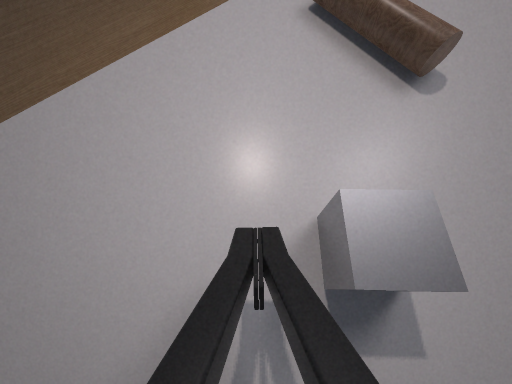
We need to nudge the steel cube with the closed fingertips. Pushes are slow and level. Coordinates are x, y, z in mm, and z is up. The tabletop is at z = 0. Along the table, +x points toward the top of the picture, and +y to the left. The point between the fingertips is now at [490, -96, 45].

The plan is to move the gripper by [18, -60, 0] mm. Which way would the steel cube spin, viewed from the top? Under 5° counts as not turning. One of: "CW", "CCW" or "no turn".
CW
